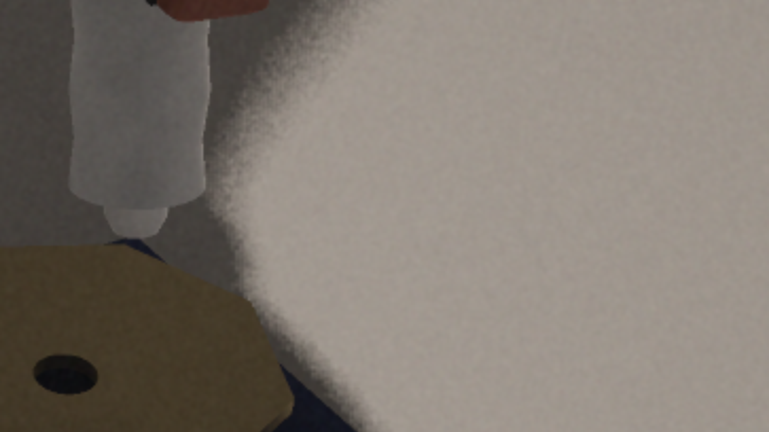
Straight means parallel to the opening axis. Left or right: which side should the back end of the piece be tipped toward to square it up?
Right
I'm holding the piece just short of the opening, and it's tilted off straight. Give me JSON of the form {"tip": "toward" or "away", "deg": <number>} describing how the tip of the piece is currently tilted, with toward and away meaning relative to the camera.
{"tip": "toward", "deg": 9}
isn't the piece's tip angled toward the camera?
yes
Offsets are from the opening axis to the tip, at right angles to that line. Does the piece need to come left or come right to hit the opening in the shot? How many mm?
Left, 6.6 mm
